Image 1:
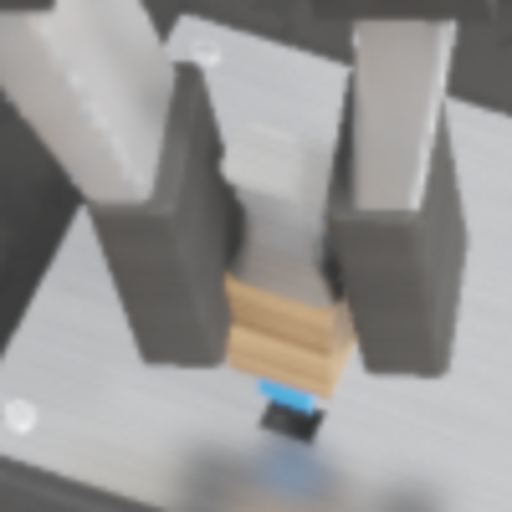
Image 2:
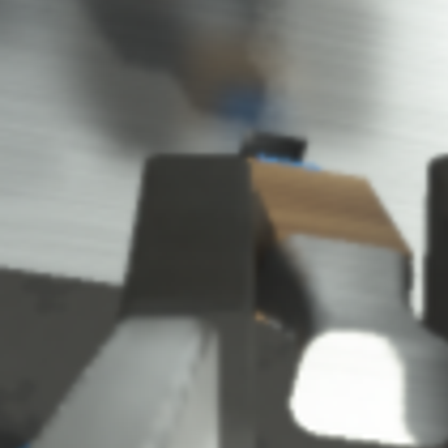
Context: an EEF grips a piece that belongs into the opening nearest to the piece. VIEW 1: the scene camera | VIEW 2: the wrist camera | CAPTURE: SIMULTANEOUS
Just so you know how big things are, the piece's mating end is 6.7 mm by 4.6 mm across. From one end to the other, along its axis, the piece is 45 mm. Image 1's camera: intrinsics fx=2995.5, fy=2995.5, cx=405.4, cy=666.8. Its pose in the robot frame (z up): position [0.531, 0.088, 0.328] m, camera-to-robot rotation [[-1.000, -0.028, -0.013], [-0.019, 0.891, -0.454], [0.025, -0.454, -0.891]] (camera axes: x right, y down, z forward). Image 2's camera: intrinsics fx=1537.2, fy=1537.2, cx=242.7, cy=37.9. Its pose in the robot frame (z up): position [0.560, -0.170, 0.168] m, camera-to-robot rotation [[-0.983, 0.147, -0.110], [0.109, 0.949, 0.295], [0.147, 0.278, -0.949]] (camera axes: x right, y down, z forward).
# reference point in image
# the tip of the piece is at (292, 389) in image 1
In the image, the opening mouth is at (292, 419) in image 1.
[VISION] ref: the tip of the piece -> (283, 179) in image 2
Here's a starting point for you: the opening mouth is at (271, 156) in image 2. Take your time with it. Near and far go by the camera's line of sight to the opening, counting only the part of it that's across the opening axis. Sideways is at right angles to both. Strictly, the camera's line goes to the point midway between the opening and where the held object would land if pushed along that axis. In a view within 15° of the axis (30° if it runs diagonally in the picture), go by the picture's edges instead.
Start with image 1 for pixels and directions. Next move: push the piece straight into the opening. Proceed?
Yes. It's lined up and straight, so guide it straight in.
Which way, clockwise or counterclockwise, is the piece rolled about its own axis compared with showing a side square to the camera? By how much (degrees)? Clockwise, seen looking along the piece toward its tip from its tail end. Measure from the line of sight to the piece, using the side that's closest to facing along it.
22° clockwise
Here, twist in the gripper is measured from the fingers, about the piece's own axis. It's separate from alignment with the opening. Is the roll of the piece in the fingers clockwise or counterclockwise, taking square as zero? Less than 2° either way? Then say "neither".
clockwise
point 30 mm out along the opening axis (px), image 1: (289, 281)
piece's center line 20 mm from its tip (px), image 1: (291, 296)
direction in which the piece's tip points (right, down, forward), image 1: [-0.03, 0.45, 0.89]
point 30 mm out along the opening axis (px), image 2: (325, 271)
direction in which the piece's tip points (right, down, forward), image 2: [-0.15, -0.28, 0.95]
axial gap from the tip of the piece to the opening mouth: 6.9 mm
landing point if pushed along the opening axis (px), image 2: (272, 156)
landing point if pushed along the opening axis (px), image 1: (292, 419)
